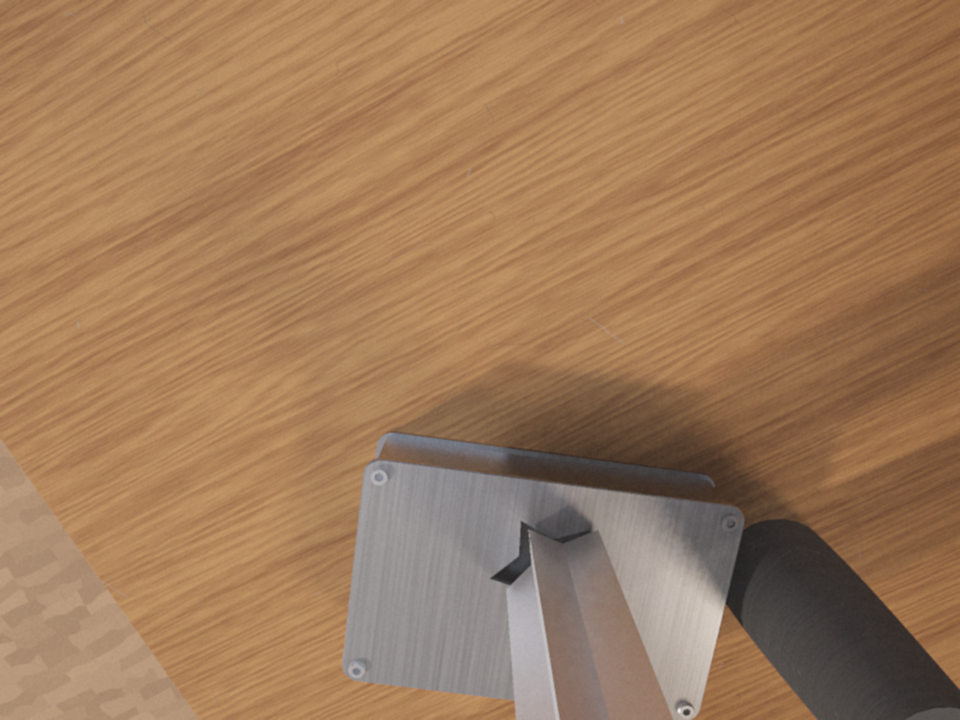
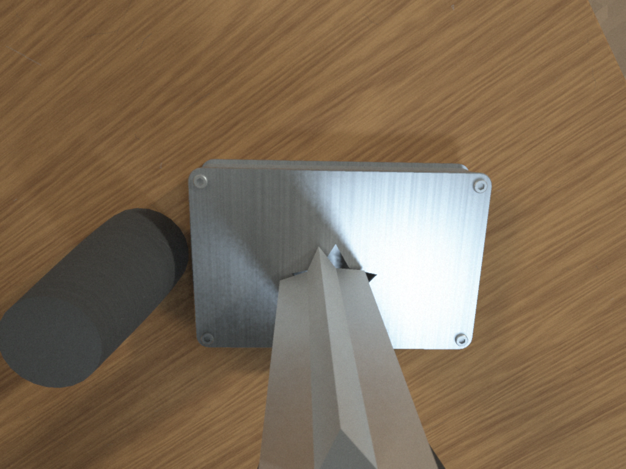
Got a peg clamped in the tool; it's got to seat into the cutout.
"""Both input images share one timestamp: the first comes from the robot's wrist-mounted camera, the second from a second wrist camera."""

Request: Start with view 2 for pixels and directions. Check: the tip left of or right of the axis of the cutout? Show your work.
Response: Tip at (323, 288), cutout at (334, 286)
Gap along the axis ≈ 1.6 mm
Pushed straight in, it lands at (323, 286)
Its miss has a component of 10.4 px left
Scale that way ≈ 2.26 px/mm
Offset = 10.4 / 2.26 = 4.6 mm
So: left

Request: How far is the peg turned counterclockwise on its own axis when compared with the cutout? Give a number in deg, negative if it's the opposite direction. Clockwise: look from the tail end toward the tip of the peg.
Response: +8

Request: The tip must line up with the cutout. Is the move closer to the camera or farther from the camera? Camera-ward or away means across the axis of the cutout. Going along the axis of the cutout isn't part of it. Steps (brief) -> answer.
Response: View 2: tip at (323, 288), cutout at (334, 286)
View 1: tip at (562, 573), cutout at (547, 569)
Let g be the gap along the axis, d the offset away from view 2's camera, and s the offset to the right in view 2
s ≈ -4.6 mm
In view 2 it looks -0.3 mm out along the axis: 0.39 g + 0.92 d + 0.03 s = -0.3
In view 1 it looks 2.2 mm out along the axis: 0.5 g - 0.85 d - 0.15 s = 2.2
Solving: g = 1.6 mm, d = -0.8 mm
So: farther

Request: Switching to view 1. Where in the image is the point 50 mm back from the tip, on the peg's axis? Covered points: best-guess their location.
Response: (586, 675)

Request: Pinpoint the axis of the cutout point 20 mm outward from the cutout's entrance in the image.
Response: (554, 603)

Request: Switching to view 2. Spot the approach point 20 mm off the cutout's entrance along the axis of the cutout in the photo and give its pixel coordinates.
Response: (337, 306)

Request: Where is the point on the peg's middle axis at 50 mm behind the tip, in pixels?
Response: (330, 345)

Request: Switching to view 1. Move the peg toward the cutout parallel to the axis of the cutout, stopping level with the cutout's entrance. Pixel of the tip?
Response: (561, 571)

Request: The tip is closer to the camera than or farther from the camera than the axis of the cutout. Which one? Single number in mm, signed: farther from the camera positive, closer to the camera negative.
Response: +1.7

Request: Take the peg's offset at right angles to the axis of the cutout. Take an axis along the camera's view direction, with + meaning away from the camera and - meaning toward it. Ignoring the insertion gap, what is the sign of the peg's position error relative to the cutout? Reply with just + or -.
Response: +
